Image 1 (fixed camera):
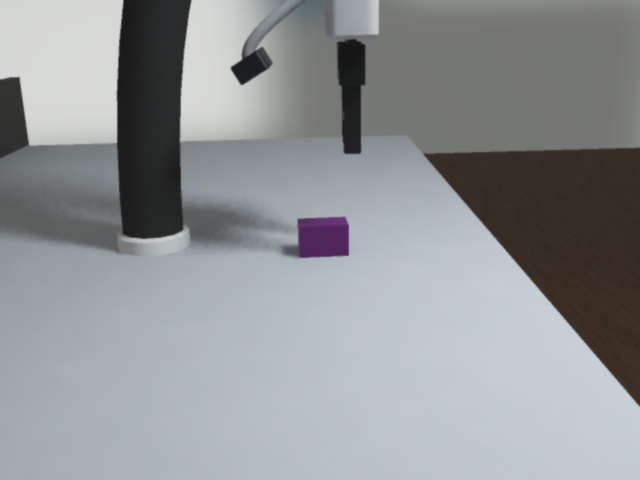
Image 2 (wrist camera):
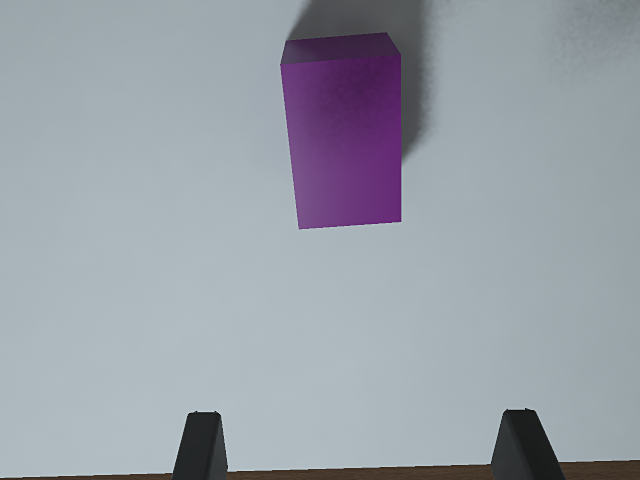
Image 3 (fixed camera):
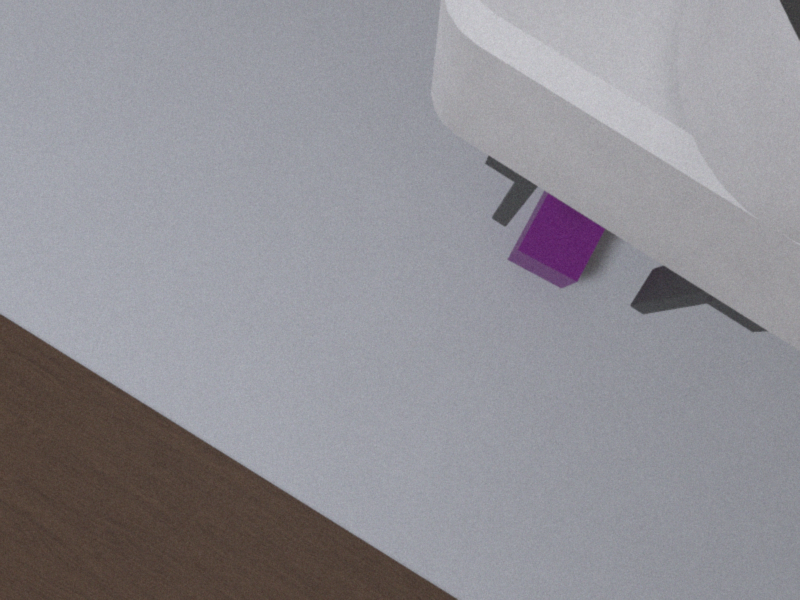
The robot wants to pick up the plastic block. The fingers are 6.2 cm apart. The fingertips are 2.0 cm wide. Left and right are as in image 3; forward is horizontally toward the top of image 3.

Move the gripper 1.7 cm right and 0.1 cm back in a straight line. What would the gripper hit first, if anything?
Nothing
